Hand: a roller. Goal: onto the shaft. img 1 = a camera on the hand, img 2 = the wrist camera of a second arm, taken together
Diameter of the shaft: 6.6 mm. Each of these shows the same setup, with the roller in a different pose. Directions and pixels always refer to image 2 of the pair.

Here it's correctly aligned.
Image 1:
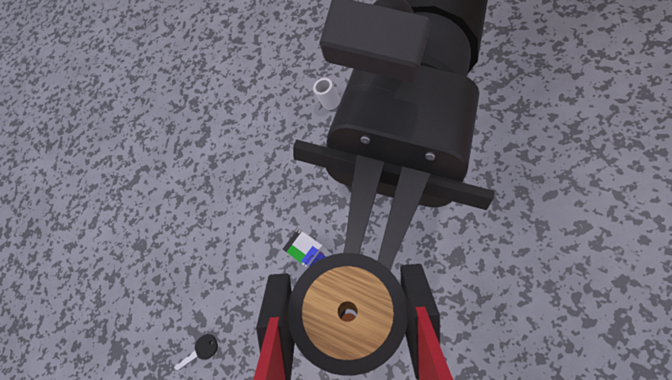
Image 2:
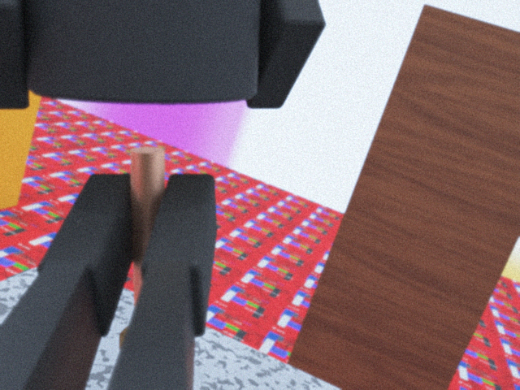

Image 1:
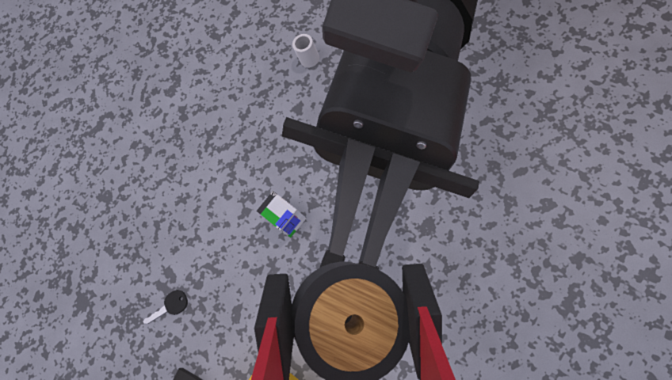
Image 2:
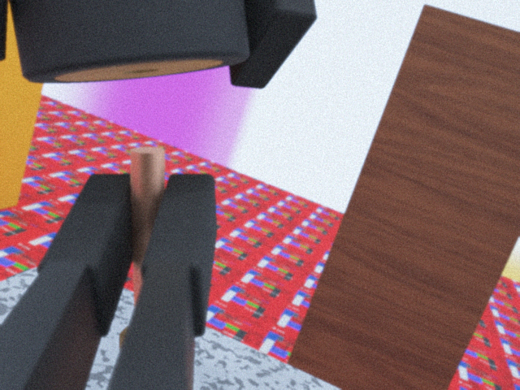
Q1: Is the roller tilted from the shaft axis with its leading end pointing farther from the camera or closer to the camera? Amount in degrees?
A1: closer, 7°

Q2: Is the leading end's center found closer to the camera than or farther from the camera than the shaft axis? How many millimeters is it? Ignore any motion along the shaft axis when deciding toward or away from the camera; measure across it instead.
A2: farther, 2 mm

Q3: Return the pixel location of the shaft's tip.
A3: (147, 149)

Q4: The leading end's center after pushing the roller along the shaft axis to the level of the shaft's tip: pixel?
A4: (142, 148)

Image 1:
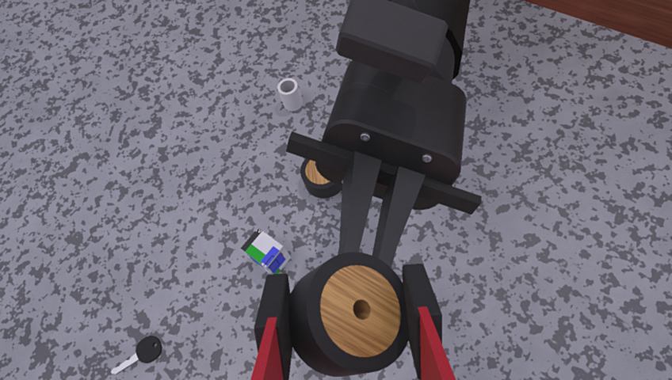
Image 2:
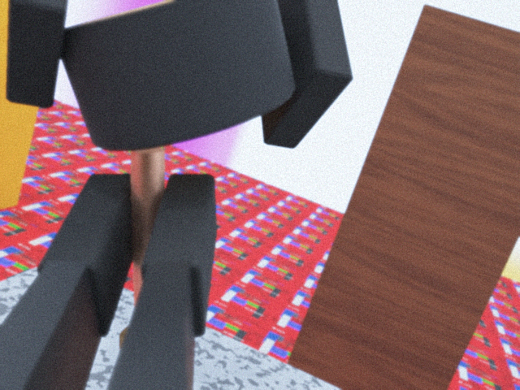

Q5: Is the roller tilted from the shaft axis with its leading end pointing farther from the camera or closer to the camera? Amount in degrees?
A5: farther, 5°

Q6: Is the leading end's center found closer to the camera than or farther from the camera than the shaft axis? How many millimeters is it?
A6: farther, 4 mm

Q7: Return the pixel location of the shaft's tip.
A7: (147, 149)

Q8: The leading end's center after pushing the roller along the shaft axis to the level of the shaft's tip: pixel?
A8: (194, 146)

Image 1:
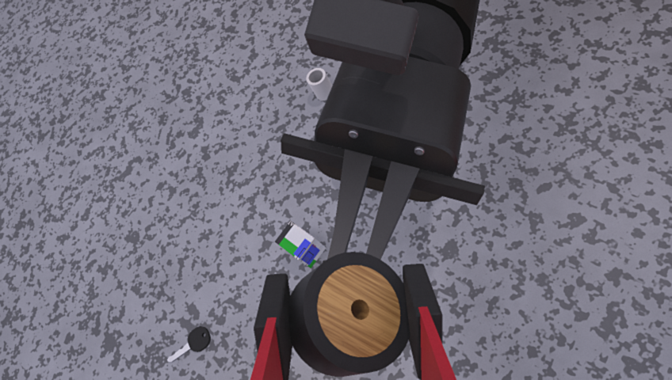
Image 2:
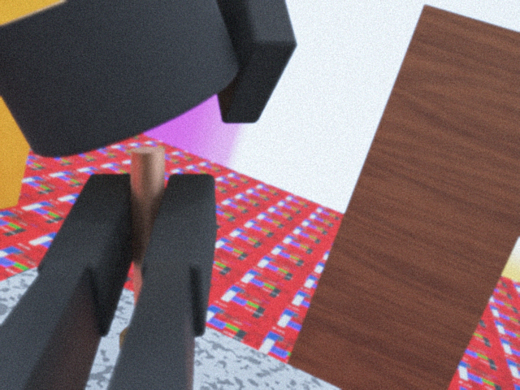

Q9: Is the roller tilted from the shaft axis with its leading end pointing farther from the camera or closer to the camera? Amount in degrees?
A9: farther, 7°

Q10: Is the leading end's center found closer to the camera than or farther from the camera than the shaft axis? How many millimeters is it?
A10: 0 mm

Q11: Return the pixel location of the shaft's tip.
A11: (147, 149)

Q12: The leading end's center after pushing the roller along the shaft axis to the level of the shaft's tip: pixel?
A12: (139, 149)
